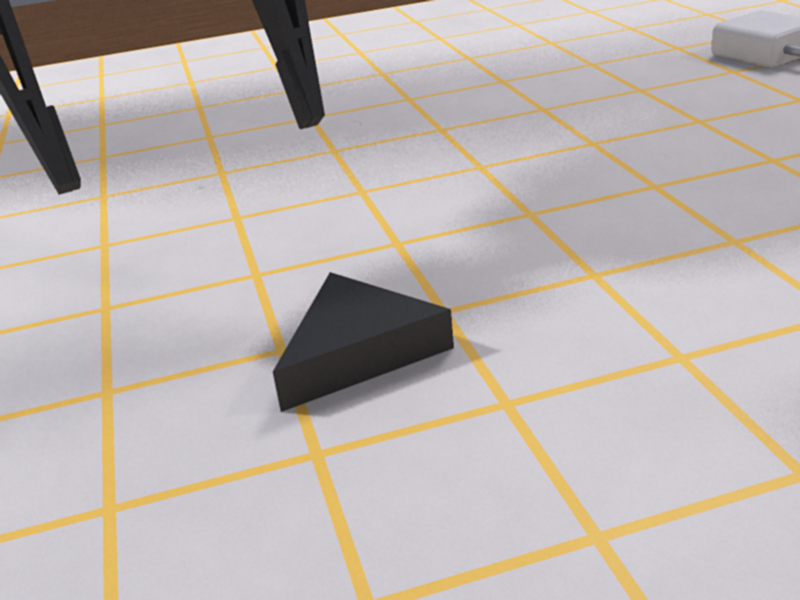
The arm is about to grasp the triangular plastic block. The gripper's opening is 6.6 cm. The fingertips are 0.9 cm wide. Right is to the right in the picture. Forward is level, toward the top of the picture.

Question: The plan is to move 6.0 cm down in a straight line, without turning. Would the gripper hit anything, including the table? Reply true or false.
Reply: true
